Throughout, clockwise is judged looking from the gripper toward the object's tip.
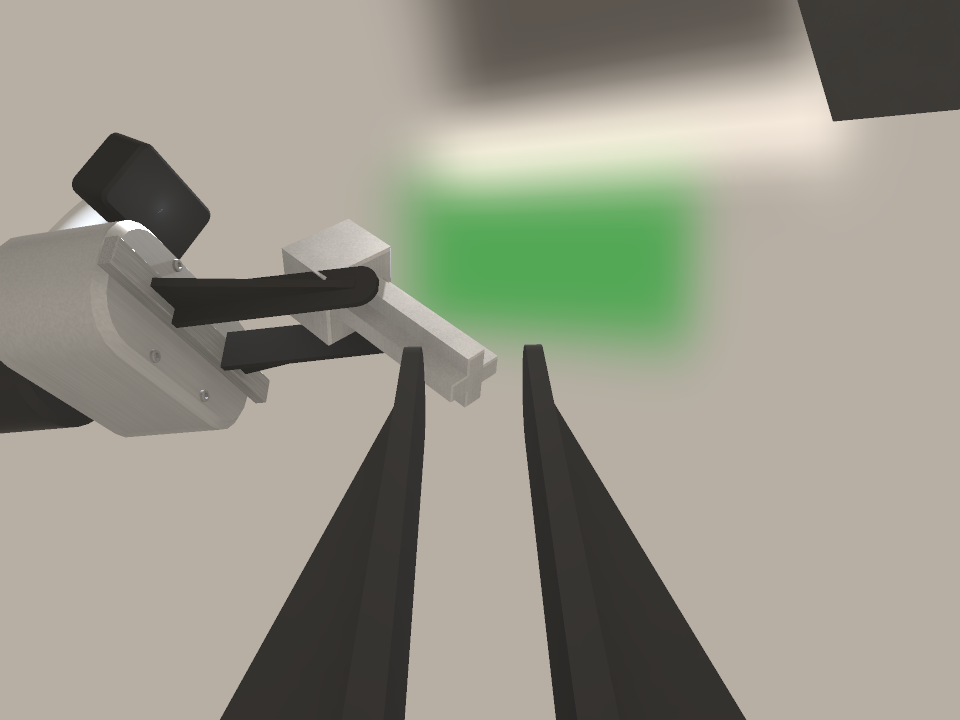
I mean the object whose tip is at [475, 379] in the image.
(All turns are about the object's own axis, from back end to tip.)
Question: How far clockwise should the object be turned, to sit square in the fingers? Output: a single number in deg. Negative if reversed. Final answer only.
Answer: +26
